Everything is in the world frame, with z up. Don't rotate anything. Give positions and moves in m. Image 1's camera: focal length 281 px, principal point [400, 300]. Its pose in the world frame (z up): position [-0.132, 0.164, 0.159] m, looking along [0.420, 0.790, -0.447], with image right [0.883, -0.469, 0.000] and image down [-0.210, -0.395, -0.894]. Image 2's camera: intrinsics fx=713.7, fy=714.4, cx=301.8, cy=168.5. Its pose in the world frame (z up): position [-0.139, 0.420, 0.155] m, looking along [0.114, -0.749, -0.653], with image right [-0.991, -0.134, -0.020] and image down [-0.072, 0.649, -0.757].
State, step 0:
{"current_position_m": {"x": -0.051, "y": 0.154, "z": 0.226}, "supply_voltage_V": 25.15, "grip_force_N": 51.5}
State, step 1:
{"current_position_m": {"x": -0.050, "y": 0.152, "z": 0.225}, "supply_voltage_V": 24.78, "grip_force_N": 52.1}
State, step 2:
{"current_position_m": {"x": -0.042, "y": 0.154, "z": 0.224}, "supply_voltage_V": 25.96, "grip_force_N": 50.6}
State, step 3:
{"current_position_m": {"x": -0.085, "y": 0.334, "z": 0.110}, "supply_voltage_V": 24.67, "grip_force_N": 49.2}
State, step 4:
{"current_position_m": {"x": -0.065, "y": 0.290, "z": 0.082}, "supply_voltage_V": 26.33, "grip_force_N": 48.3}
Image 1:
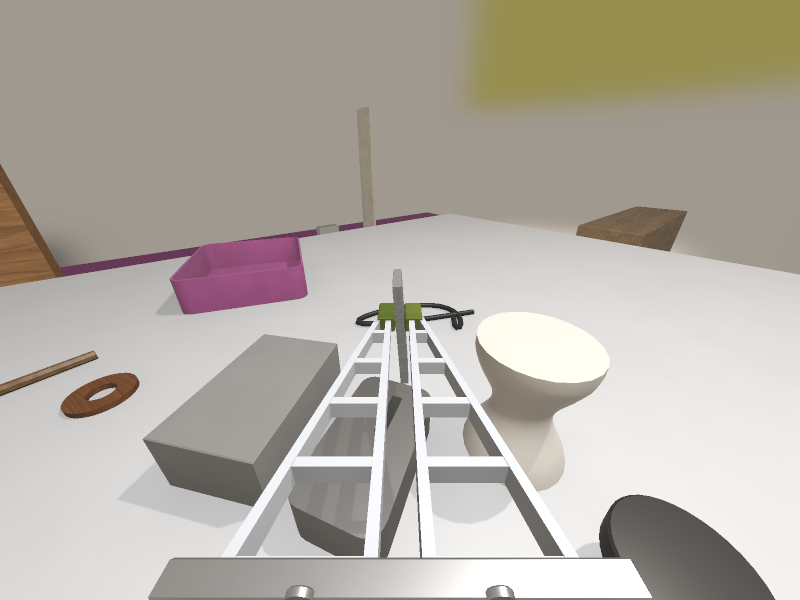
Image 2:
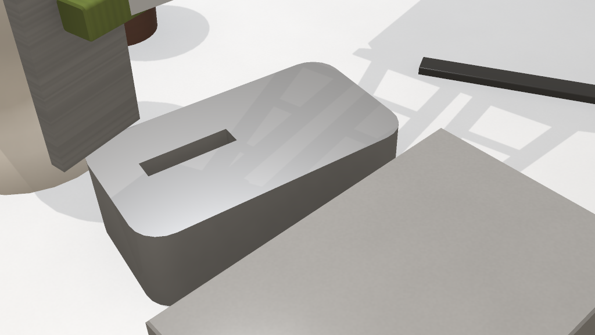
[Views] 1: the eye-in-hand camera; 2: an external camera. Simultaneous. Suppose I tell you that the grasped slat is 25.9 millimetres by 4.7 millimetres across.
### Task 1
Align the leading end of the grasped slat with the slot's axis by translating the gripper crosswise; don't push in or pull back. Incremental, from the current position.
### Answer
{"x": -0.018, "y": -0.015, "z": 0.000}
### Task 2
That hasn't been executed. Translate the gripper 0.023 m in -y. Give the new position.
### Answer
{"x": -0.065, "y": 0.267, "z": 0.082}
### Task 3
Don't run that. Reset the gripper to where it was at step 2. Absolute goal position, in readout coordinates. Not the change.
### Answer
{"x": -0.042, "y": 0.154, "z": 0.224}
